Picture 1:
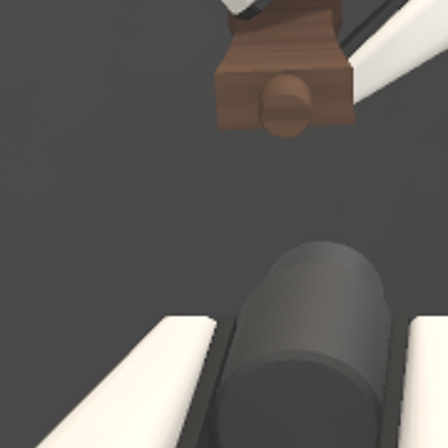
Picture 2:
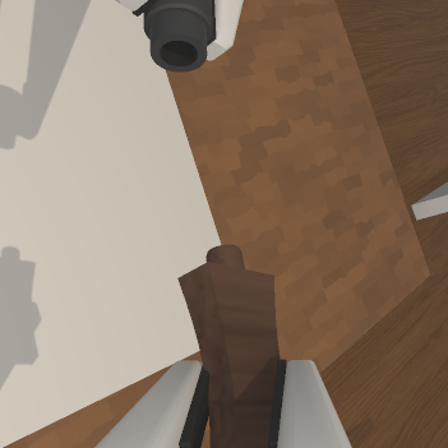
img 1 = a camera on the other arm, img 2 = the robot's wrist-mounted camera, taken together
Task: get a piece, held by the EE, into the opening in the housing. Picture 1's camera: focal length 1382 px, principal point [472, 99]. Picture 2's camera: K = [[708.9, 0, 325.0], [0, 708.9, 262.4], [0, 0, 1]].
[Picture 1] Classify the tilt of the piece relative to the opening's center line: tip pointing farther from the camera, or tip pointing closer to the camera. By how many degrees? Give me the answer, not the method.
0 degrees

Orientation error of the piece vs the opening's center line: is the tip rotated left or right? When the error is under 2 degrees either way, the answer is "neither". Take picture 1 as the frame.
right

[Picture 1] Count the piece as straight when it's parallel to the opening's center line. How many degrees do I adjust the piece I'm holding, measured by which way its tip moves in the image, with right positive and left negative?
-8°

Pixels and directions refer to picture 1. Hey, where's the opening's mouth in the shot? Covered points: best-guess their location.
[324, 294]

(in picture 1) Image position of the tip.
[285, 116]

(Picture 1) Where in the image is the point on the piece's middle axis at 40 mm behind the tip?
[284, 13]

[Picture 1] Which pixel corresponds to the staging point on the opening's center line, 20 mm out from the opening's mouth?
[340, 210]

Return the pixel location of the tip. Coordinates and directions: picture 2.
[223, 251]

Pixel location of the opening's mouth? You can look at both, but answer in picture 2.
[178, 53]

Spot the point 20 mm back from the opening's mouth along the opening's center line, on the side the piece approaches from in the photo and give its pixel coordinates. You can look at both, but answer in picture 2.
[180, 127]

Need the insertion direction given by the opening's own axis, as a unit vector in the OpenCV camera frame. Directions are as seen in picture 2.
[-0.10, -0.91, 0.41]

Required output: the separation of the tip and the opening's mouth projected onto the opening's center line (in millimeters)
46.6 mm

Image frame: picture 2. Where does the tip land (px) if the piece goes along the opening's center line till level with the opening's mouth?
[215, 71]

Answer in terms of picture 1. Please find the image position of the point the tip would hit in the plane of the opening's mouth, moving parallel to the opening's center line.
[229, 284]
